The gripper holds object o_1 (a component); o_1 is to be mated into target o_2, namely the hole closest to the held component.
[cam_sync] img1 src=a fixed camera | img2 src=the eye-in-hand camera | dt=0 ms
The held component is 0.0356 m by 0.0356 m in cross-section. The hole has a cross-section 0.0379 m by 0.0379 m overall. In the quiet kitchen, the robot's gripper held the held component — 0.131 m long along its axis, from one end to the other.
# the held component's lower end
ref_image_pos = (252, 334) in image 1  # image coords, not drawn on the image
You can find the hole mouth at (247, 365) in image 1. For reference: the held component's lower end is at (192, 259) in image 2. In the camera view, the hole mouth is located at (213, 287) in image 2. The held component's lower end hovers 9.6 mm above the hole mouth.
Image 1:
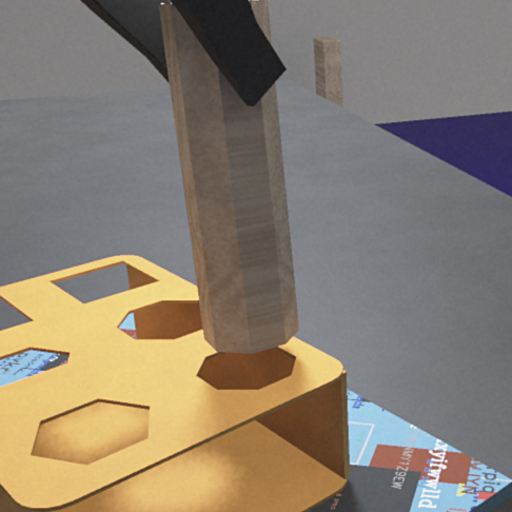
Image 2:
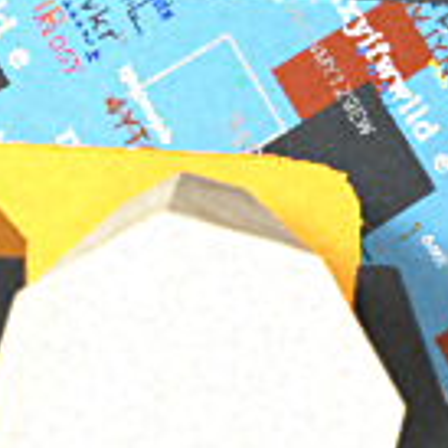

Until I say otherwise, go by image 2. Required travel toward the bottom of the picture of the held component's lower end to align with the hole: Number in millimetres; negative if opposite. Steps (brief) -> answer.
Tip at (192, 259), hole at (213, 287)
Gap along the axis ≈ 9.6 mm
Pushed straight in, it lands at (189, 253)
Its miss has a component of 34.1 px toward the top of the picture
Scale that way ≈ 4.53 px/mm
Offset = 34.1 / 4.53 = 7.5 mm
Answer: 7.5

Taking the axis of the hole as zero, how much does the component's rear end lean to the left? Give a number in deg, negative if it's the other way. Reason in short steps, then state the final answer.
Tip at (192, 259)
50 mm back along its center line: (190, 294)
If it were straight, that would be at (211, 298)
The difference has a component of 20.8 px to the left
At about 5.93 px/mm, that's 20.8 / 5.93 = 3.5 mm
Its rear end leans asin(3.5 / 50) = 4° that way, so its tip points to the right
Answer: 4

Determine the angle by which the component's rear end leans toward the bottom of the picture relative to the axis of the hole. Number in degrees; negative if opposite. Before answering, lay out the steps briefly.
Tip at (192, 259)
50 mm back along its center line: (190, 294)
If it were straight, that would be at (211, 298)
The difference has a component of 4.3 px toward the top of the picture
At about 6.12 px/mm, that's 4.3 / 6.12 = 0.7 mm
Its rear end leans asin(0.7 / 50) = 1° that way, so its tip points toward the bottom of the picture
Answer: -1
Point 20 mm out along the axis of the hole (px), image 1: (243, 321)
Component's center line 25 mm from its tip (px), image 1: (245, 277)
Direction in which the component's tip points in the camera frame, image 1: [0.04, 0.95, 0.31]
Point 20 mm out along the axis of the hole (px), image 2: (221, 303)
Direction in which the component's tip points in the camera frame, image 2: [-0.02, 0.14, 0.99]
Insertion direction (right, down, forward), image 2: [-0.09, 0.13, 0.99]
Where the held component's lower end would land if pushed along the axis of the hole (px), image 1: (253, 355)

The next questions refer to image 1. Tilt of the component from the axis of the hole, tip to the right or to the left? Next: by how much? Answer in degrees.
2 deg right
